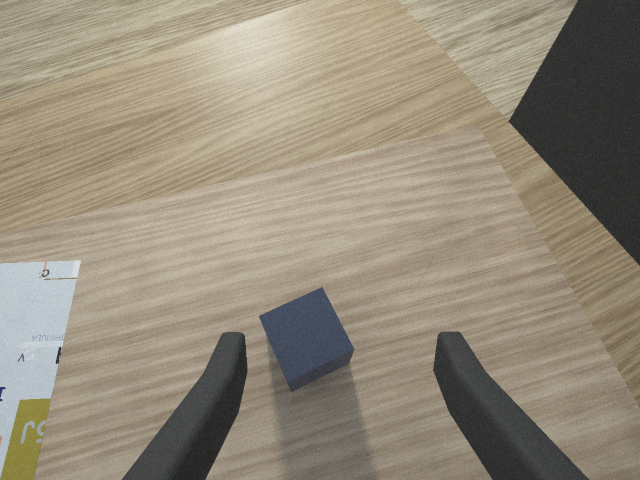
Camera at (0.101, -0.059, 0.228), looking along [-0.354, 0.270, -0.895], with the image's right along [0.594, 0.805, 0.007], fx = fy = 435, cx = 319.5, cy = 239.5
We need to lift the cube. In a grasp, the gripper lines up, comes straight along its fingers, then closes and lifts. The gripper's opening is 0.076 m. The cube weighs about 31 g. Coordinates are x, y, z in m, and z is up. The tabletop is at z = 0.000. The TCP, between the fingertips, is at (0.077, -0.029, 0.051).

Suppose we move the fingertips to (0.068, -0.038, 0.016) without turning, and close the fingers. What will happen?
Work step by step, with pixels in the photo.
Open fingertips: (230, 364) and (389, 363)
Their height above the table: 0.016 m
Way in: clear.
The fingers overlap it by 0.019 m from their tips.
Width at the pads: 0.036 m
Once gripped, the pads press on it about 10° from head-on.
Weight: about 31 g
Center of mass: (306, 340)
The pads can hold that.
Answer: It's held firmly, and lifts cleanly.

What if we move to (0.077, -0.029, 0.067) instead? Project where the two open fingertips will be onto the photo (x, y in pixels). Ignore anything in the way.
(240, 344) and (445, 344)

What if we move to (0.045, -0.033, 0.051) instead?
(197, 296) and (376, 296)
